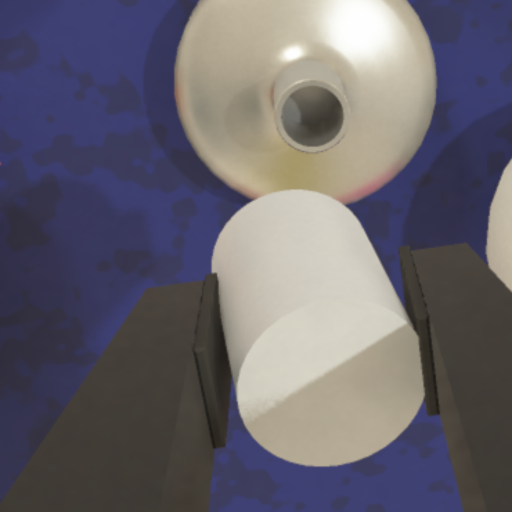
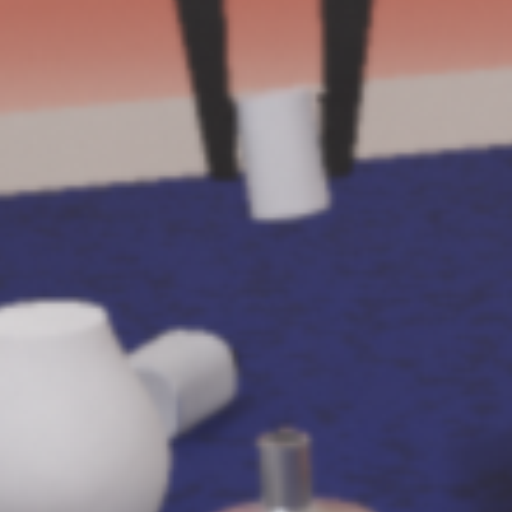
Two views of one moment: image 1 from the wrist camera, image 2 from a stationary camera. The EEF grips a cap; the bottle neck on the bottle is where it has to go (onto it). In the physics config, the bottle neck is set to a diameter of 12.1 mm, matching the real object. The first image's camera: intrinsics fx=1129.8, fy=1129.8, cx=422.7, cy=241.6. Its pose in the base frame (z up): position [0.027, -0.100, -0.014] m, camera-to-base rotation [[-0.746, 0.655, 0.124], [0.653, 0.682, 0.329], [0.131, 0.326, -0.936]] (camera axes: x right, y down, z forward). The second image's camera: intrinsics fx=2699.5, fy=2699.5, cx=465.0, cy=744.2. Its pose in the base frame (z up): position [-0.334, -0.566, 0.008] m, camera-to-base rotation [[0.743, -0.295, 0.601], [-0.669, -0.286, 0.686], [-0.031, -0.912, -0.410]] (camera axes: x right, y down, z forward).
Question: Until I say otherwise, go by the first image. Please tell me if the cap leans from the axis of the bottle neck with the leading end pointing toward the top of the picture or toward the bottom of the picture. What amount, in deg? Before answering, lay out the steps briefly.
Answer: Leading end at (291, 262)
20 mm back along its center line: (321, 346)
If it were straight, that would be at (295, 331)
The difference has a component of 17.6 px toward the bottom of the picture
At about 9.24 px/mm, that's 17.6 / 9.24 = 1.9 mm
Its rear end leans asin(1.9 / 20) = 5° that way, so its leading end points toward the top of the picture
Answer: 5° up
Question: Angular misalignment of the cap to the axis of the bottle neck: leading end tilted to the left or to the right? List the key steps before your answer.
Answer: Leading end at (291, 262)
20 mm back along its center line: (321, 346)
If it were straight, that would be at (295, 331)
The difference has a component of 24.7 px to the right
At about 10.13 px/mm, that's 24.7 / 10.13 = 2.4 mm
Its rear end leans asin(2.4 / 20) = 7° that way, so its leading end points to the left
Answer: Left
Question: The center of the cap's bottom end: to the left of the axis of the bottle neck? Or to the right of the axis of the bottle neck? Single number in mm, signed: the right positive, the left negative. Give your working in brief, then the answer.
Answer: Leading end at (291, 262), bottle neck at (312, 116)
Gap along the axis ≈ 54.1 mm
Pushed straight on, it lands at (284, 146)
Its miss has a component of 29.5 px to the left
Scale that way ≈ 6.3 px/mm
Offset = 29.5 / 6.3 = 4.7 mm
Answer: -4.7
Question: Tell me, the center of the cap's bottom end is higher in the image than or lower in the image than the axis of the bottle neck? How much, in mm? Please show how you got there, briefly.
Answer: Leading end at (291, 262), bottle neck at (312, 116)
Gap along the axis ≈ 54.1 mm
Pushed straight on, it lands at (284, 146)
Its miss has a component of 29.1 px toward the bottom of the picture
Scale that way ≈ 6.12 px/mm
Offset = 29.1 / 6.12 = 4.8 mm
Answer: 4.8 mm lower
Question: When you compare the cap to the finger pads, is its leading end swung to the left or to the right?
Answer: Left
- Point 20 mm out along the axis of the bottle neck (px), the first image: (318, 147)
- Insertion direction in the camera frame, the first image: [-0.13, -0.33, 0.94]
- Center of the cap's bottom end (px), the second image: (291, 212)
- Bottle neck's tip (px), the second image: (284, 438)
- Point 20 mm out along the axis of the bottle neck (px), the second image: (279, 358)
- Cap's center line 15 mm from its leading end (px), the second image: (280, 148)
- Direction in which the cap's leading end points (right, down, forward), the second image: [0.15, 0.94, 0.32]
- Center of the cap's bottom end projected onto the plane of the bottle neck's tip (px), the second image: (304, 432)
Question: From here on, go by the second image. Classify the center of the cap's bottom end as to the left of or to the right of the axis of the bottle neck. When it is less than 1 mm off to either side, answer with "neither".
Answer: Right
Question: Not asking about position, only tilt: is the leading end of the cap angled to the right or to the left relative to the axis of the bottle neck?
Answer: Right
